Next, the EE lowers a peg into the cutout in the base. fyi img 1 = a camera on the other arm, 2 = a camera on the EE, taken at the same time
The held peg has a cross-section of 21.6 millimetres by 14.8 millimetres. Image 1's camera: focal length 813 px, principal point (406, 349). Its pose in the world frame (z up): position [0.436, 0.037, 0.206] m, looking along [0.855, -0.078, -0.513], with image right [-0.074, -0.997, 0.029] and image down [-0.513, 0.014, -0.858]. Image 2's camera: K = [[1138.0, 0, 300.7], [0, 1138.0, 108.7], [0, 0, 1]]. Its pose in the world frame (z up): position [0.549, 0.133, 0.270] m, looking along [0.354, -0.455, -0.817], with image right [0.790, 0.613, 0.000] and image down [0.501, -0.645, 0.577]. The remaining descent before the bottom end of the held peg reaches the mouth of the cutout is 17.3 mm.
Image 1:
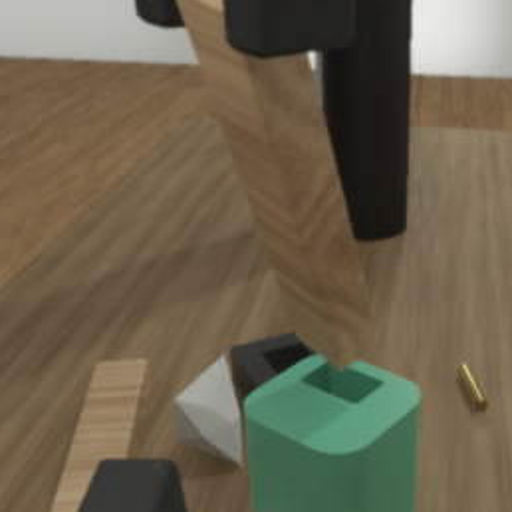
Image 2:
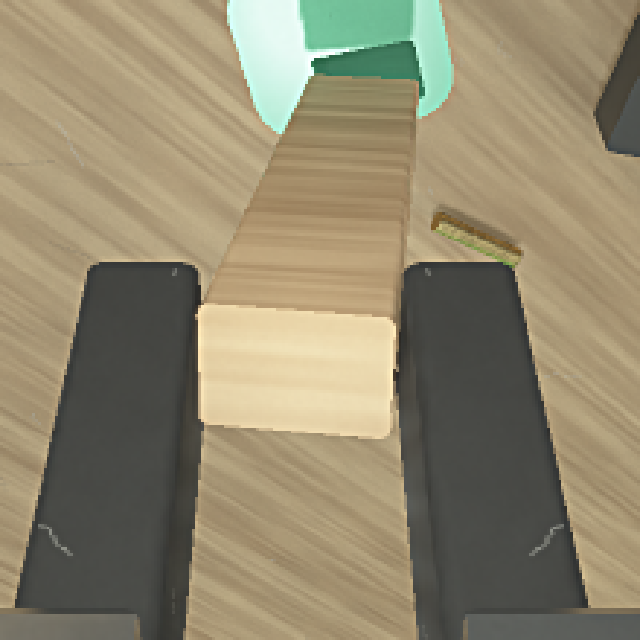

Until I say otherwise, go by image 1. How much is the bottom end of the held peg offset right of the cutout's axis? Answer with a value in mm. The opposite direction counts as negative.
-1.3
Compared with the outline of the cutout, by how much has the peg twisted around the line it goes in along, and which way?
Clockwise, 13°.
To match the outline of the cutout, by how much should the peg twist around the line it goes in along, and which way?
Anticlockwise, 13°.
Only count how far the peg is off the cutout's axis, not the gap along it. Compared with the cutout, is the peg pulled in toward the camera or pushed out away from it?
Pulled in
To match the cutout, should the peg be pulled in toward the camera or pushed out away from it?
Pushed out
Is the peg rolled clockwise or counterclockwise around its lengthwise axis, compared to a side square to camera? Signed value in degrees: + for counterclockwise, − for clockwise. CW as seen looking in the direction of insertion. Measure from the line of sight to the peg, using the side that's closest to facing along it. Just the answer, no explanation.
27
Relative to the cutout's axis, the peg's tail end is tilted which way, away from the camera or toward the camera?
Toward
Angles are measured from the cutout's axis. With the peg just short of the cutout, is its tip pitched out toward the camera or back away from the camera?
Back away from the camera
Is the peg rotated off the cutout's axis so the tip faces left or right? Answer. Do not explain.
Right
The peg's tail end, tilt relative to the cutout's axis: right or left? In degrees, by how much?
11 degrees left
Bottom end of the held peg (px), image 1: (337, 338)
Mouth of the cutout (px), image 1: (342, 381)
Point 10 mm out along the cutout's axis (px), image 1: (341, 353)
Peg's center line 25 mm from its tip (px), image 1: (318, 275)
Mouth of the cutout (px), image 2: (368, 78)
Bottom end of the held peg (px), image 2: (362, 113)
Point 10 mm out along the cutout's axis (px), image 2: (371, 105)
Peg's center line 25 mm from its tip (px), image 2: (351, 152)
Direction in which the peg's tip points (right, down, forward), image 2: [0.12, -0.27, 0.95]
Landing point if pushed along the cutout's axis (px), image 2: (358, 65)
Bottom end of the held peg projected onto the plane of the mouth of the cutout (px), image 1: (337, 388)
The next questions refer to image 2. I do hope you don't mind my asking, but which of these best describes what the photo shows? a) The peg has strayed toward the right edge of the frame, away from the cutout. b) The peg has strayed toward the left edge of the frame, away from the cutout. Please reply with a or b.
b
